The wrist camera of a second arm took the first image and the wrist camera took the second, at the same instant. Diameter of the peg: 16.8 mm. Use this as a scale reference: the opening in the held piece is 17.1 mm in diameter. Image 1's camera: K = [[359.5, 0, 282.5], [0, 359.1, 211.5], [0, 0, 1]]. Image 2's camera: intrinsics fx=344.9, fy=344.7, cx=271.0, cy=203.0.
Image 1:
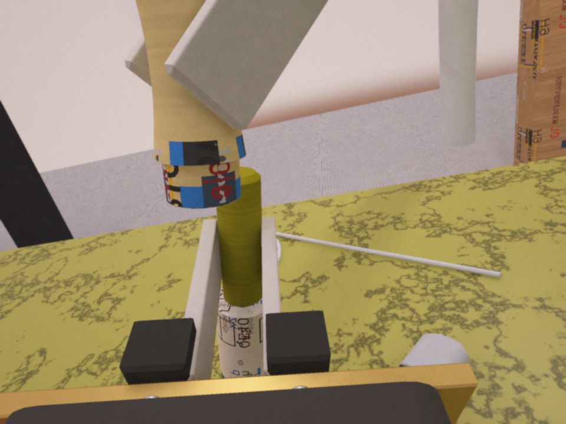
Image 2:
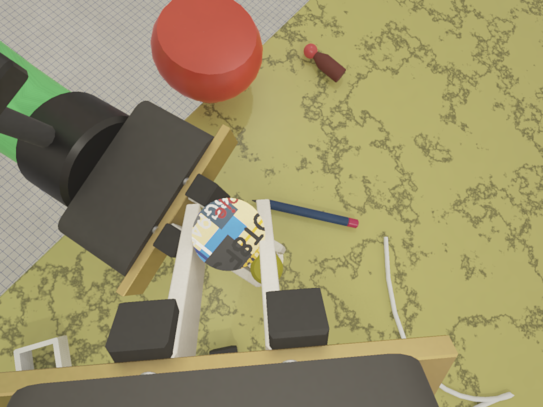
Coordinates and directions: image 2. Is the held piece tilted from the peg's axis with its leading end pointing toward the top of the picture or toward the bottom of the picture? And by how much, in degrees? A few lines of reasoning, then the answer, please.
Leading end at (230, 228)
50 mm back along its center line: (229, 233)
If it were straight, that would be at (219, 229)
The difference has a component of 4.4 px toward the bottom of the picture
At about 2.79 px/mm, that's 4.4 / 2.79 = 1.6 mm
Its back end leans asin(1.6 / 50) = 2° that way, so its leading end points toward the top of the picture
Answer: up, 2°

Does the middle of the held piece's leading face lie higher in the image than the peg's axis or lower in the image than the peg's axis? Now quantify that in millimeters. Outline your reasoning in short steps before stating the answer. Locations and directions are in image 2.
Leading end at (230, 228), peg at (266, 268)
Gap along the axis ≈ 0.9 mm
Pushed straight on, it lands at (230, 228)
Its miss has a component of 39.8 px toward the top of the picture
Scale that way ≈ 1.99 px/mm
Offset = 39.8 / 1.99 = 20.0 mm
Answer: higher, 20.0 mm

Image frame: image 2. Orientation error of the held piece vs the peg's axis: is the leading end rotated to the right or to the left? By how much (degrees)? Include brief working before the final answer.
Leading end at (230, 228)
50 mm back along its center line: (229, 233)
If it were straight, that would be at (219, 229)
The difference has a component of 9.8 px to the right
At about 2.79 px/mm, that's 9.8 / 2.79 = 3.5 mm
Its back end leans asin(3.5 / 50) = 4° that way, so its leading end points to the left
Answer: left, 4°

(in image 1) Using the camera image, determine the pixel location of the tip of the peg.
(237, 171)

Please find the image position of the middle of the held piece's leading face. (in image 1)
(204, 196)

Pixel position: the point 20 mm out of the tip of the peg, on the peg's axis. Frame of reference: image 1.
(234, 114)

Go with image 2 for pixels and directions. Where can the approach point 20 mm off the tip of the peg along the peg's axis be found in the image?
(267, 273)

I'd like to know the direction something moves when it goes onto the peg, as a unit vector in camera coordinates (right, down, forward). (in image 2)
[-0.04, 0.07, 1.00]

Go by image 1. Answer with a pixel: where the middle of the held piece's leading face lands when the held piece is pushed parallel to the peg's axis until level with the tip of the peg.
(204, 199)

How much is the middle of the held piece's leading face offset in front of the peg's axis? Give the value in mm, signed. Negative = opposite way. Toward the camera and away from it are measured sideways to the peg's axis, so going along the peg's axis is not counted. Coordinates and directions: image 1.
24.7

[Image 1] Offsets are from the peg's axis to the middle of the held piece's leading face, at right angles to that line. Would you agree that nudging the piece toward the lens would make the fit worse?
Yes
